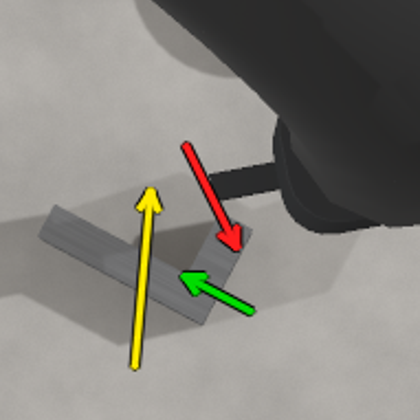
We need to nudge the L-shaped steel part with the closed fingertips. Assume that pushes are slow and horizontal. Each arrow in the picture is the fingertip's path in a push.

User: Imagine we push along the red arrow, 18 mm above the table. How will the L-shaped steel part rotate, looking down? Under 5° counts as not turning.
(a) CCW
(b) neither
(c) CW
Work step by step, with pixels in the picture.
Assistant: The push goes from (186, 145) to (236, 247).
In the picture, it goes mostly down.
The center of mass is at (154, 263).
The push's line passes right of the center of mass.
Pushing down, right of the center of mass, turns it clockwise.
Answer: c
